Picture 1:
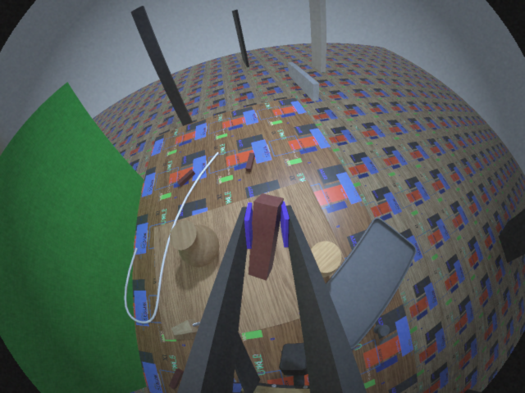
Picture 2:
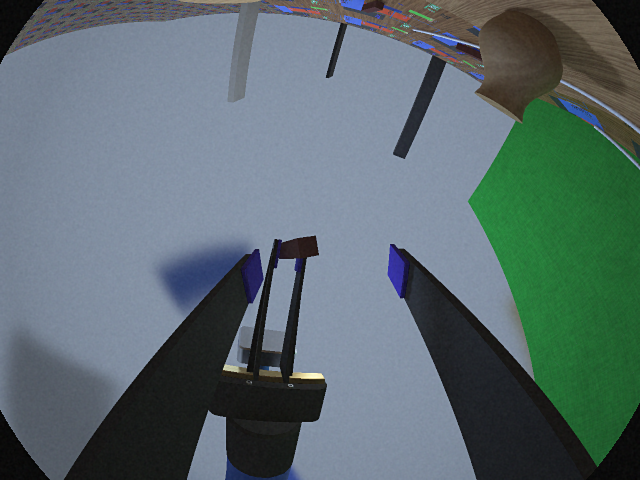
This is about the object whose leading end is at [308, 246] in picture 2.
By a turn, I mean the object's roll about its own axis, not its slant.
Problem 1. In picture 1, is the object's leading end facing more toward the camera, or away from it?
away
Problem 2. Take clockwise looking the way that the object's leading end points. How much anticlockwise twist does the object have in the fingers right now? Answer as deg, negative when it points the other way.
-20
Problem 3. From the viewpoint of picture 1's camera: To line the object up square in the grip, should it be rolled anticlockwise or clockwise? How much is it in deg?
20° anticlockwise
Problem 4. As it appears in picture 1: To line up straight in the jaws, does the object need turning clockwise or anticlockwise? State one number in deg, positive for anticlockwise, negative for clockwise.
20
